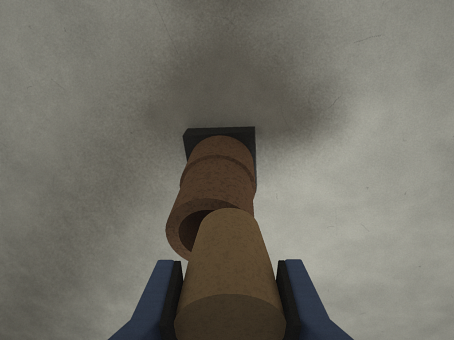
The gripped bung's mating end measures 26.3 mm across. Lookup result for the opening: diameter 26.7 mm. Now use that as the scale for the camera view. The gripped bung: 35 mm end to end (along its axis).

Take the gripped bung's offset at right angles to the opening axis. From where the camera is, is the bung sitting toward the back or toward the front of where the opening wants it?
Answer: front

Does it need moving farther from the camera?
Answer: Yes.

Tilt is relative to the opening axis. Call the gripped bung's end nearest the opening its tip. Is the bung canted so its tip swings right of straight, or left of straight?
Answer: Left

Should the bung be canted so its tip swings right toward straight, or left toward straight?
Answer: Right

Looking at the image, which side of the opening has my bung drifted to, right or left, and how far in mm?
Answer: Right, 7.3 mm
